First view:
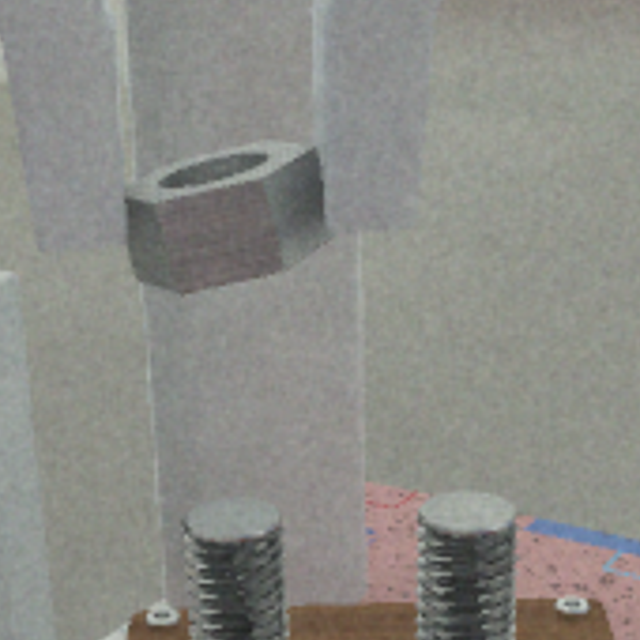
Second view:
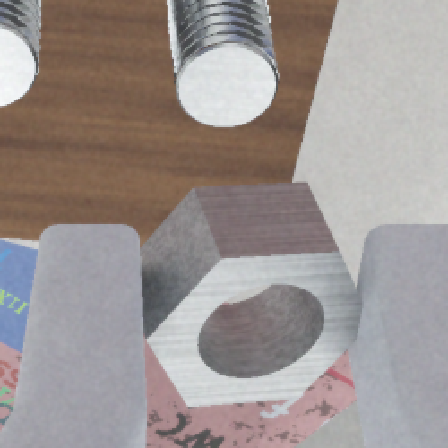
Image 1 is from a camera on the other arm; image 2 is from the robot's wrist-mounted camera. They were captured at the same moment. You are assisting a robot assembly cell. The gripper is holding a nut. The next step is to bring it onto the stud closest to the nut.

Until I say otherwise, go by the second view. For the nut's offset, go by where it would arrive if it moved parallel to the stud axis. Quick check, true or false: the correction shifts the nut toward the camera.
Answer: False

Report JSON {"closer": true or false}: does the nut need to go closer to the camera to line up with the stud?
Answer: {"closer": false}

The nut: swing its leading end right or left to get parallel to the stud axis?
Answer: Right

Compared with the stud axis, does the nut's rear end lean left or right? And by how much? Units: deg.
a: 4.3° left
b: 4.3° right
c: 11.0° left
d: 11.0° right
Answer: d

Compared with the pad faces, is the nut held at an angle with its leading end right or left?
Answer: Left

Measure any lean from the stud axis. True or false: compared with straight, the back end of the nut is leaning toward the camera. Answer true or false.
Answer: false

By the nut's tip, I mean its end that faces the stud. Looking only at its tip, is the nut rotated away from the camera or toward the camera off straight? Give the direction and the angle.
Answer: Toward the camera, 2.7°
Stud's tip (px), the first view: (232, 516)
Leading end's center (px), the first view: (236, 259)
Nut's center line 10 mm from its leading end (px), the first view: (214, 171)
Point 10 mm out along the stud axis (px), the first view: (228, 435)
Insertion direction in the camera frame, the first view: [0.01, 0.87, 0.49]
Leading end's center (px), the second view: (232, 259)
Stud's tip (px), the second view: (227, 87)
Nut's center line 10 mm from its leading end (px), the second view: (260, 330)
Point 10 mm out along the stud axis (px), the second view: (233, 142)
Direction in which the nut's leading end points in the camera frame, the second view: [-0.20, -0.70, 0.68]
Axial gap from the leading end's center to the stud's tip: 31 mm
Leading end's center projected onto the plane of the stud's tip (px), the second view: (212, 73)
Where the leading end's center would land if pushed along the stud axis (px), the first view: (249, 522)

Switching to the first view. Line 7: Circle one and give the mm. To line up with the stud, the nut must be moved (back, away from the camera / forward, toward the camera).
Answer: Back, away from the camera, 2 mm

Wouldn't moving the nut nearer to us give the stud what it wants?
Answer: No
